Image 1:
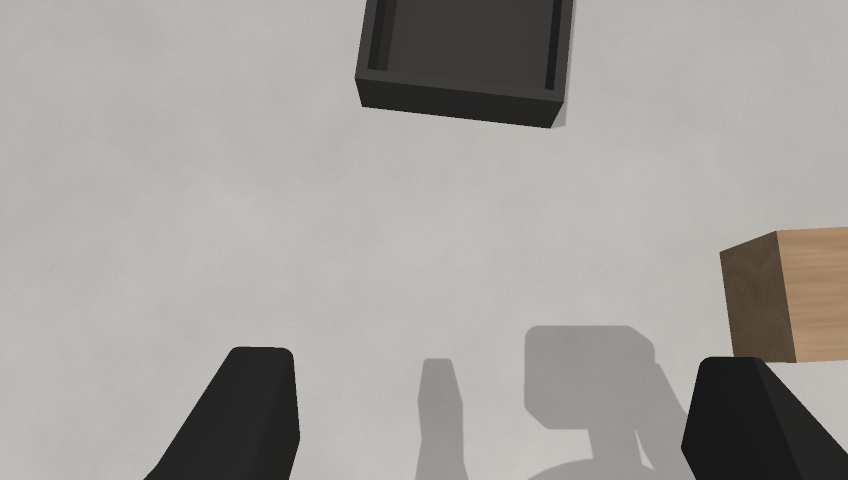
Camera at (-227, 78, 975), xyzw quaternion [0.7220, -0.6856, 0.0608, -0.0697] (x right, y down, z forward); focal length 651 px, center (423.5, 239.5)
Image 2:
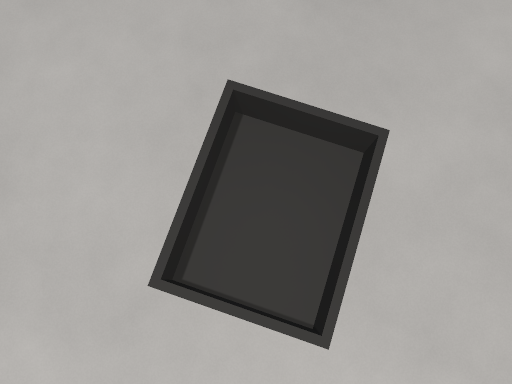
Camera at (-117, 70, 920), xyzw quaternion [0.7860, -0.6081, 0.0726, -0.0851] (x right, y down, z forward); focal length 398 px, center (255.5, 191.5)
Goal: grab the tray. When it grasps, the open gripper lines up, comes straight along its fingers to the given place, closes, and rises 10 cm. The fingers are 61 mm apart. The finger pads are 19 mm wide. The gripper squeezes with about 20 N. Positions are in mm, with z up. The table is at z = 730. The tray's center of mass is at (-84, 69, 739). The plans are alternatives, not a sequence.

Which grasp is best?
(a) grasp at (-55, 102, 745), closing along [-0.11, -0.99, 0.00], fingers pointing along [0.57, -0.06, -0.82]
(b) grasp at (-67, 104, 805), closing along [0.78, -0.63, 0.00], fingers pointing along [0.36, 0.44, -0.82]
(a)
